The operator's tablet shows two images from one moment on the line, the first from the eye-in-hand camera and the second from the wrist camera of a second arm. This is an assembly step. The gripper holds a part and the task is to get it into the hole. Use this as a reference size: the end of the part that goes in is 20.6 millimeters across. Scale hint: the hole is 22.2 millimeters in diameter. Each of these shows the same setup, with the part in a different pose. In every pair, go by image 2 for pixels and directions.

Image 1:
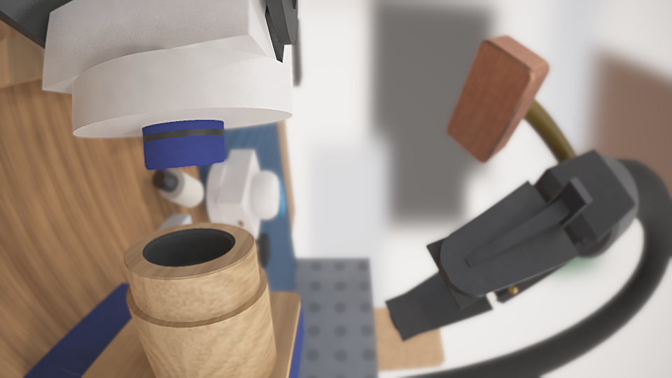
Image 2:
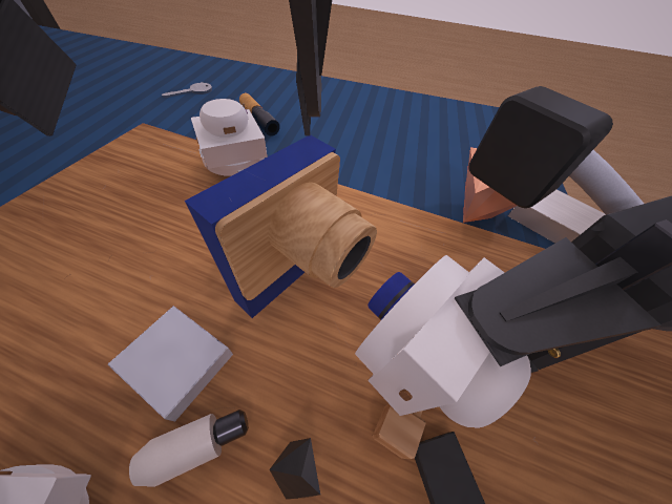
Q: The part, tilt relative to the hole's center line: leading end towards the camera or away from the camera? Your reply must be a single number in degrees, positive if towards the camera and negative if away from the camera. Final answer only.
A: 0
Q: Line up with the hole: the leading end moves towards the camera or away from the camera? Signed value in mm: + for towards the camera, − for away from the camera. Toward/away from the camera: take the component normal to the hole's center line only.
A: -2
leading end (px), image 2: [383, 289]
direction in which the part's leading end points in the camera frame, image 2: [-0.69, -0.64, 0.35]
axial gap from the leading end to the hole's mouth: 19 mm

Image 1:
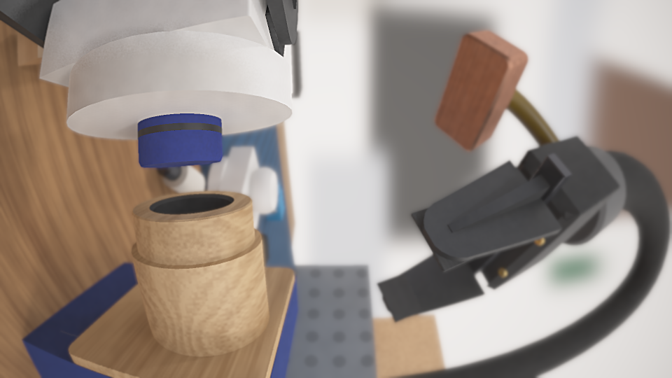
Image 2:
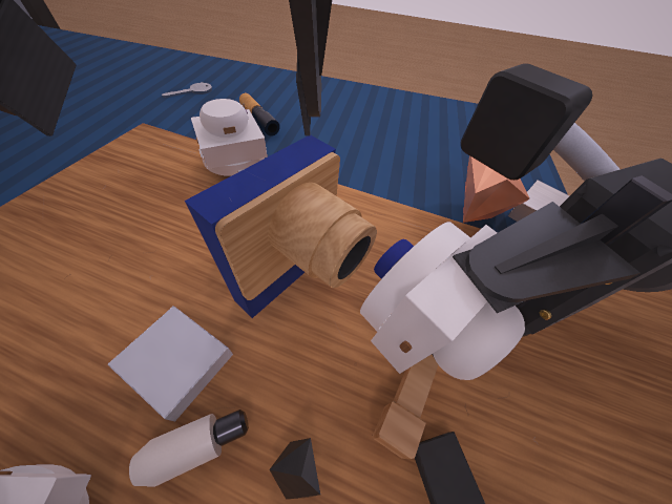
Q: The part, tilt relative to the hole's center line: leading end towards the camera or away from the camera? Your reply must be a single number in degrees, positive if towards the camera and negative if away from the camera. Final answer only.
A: -2
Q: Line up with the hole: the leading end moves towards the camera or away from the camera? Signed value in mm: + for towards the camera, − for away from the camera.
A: 3
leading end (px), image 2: [389, 255]
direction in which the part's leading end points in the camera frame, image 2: [-0.65, -0.67, 0.36]
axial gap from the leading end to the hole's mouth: 12 mm
